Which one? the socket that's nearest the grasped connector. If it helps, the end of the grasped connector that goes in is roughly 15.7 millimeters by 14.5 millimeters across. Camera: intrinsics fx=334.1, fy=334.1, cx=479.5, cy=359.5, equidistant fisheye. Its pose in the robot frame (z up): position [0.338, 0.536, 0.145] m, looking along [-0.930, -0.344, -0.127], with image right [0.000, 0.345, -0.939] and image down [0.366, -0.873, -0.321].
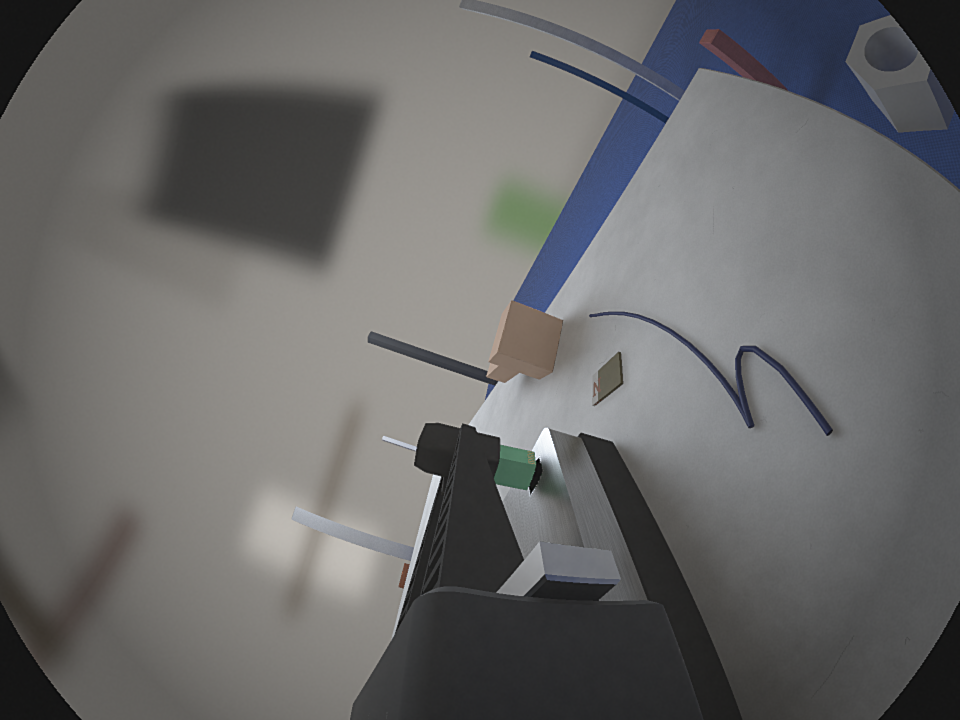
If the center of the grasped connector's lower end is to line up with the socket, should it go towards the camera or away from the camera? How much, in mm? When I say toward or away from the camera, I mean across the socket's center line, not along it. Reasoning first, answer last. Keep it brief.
Tip at [531, 469], socket at [534, 474]
Gap along the axis ≈ 3.1 mm
Pushed straight in, it lands at [536, 471]
Its miss has a component of 1.1 px towards the camera
Scale that way ≈ 0.75 px/mm
Offset = 1.1 / 0.75 = 1.5 mm
So: Away, 1.5 mm

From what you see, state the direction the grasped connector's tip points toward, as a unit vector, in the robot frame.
[0.08, 0.13, -0.99]

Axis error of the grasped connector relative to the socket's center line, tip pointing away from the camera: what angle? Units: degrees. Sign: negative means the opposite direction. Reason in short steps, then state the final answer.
If it were straight, the grasped connector would be seen about 69° from end-on
It's seen about 77° from end-on
Its tail end leans 77 - 69 = 8° away from the camera, so its tip points towards the camera
So: -8

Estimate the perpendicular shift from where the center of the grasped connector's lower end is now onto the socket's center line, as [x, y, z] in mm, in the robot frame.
[-0.1, -2.5, 0.0]

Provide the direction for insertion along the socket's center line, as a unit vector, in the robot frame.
[0.00, 0.00, -1.00]

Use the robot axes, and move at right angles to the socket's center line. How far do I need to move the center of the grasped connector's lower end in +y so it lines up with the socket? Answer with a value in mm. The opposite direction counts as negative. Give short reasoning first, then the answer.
Move down in the image ≈ 1.9 mm, along [0.60, -0.80, 0.00]
Move away from the camera ≈ 1.5 mm, along [-0.80, -0.60, 0.00]
y: 1.9 × -0.8 + 1.5 × -0.6 = -2.4 mm
So: -2.4

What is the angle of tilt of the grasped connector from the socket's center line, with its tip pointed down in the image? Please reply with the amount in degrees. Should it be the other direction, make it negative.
-3

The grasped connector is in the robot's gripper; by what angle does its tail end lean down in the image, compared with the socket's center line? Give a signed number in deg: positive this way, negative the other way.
+3

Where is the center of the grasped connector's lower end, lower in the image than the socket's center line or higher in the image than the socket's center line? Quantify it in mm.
Higher, 1.9 mm
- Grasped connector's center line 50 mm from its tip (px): [431, 447]
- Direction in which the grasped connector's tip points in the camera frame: [0.97, 0.23, 0.01]
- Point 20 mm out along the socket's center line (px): [497, 464]
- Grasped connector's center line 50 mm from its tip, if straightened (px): [432, 441]
